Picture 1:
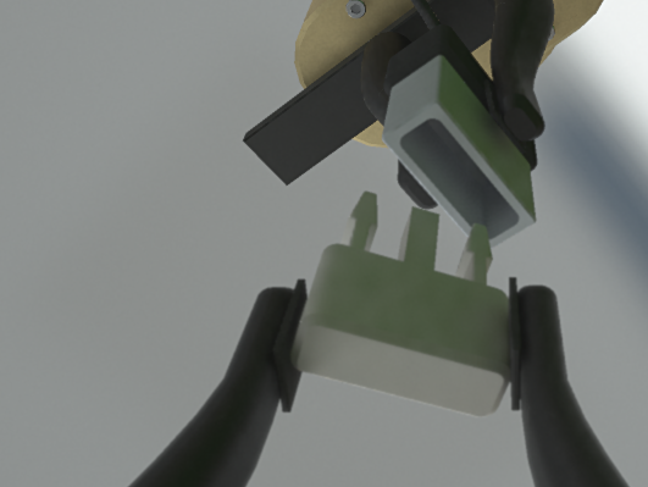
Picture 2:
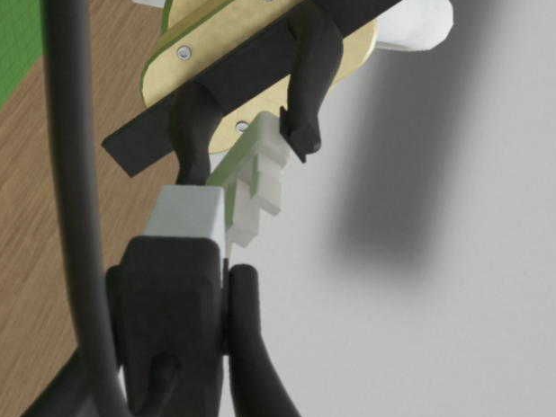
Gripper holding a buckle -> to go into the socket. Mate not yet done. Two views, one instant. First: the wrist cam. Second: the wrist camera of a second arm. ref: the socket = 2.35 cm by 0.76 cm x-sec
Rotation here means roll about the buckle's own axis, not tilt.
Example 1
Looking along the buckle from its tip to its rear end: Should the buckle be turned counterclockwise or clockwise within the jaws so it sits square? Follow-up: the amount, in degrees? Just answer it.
Clockwise, 19°
